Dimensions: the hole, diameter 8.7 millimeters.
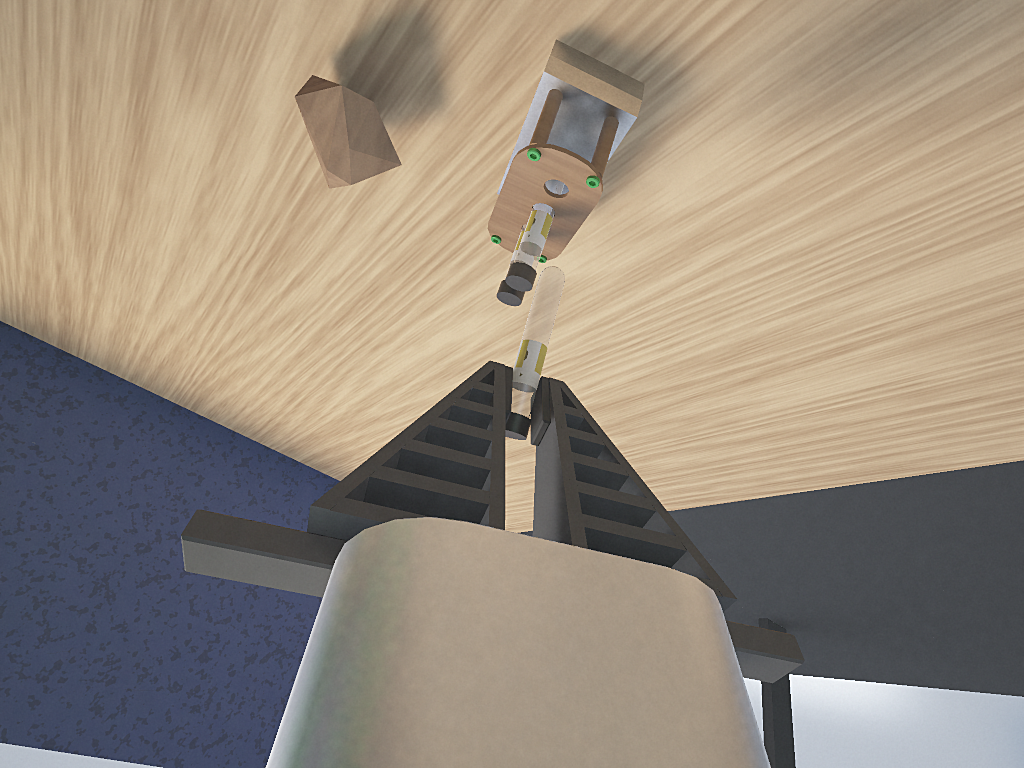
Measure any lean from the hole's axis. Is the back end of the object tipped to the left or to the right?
right
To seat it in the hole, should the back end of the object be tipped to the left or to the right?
left
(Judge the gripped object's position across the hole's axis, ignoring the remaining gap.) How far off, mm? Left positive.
-8 mm
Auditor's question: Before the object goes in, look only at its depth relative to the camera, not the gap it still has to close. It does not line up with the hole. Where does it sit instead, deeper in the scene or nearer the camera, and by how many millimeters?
Nearer the camera, 2 mm
